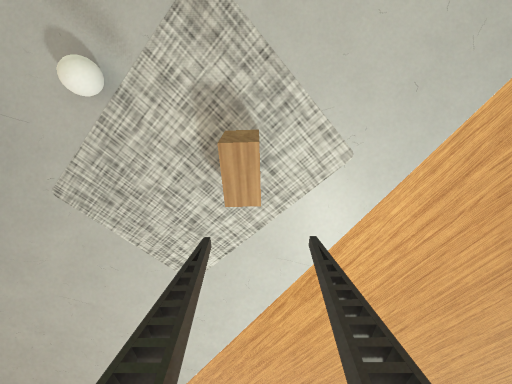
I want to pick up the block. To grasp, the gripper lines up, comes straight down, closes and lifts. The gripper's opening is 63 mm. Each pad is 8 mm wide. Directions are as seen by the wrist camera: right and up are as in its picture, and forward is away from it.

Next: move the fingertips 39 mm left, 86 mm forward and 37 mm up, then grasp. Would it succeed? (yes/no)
no

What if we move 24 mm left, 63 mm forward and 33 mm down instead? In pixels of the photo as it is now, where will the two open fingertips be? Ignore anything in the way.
[198, 261] and [266, 261]

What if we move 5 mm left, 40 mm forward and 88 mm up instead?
[215, 124] and [291, 123]
